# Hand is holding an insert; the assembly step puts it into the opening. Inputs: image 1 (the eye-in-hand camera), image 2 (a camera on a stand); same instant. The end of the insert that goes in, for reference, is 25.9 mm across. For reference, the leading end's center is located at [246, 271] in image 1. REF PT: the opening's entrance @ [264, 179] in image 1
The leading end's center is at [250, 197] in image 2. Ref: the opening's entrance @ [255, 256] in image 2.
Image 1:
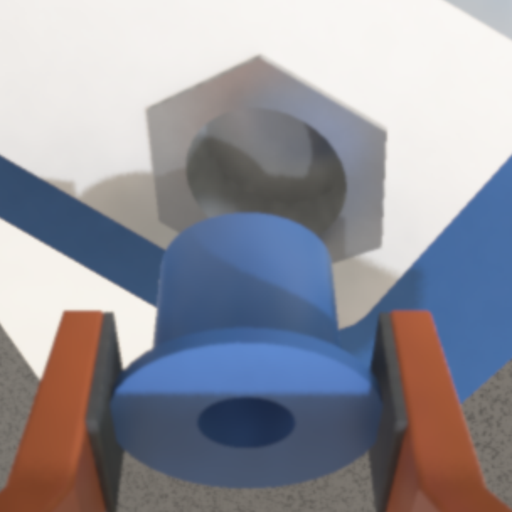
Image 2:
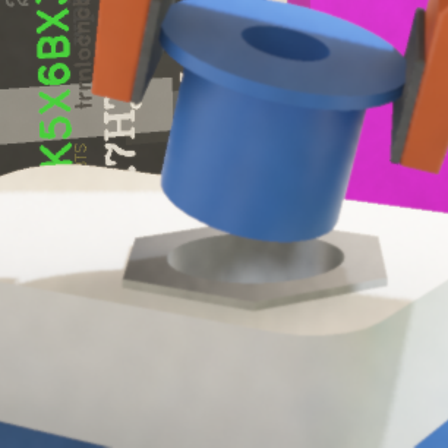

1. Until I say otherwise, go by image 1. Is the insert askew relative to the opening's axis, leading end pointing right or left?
left
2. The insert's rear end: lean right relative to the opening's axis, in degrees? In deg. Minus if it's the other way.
+15
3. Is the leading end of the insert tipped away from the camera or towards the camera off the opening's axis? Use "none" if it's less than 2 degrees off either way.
towards
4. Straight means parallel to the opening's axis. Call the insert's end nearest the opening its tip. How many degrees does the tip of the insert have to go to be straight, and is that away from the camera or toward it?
6°, away from the camera
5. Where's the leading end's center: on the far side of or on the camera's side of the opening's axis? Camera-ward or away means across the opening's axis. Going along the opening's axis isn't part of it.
far side
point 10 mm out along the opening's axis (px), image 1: [250, 218]
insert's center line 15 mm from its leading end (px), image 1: [246, 361]
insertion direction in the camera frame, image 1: [0.23, -0.44, 0.87]
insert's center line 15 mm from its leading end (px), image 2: [272, 101]
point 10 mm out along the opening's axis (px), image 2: [255, 190]
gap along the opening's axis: 0.0113 m
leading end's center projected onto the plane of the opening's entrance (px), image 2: [250, 274]
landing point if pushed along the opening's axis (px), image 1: [262, 224]
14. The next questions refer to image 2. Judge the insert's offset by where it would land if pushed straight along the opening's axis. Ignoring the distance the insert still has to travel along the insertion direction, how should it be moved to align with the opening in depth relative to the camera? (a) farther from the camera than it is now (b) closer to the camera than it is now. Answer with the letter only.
a
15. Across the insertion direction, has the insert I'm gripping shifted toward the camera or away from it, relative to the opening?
It has shifted toward the camera.
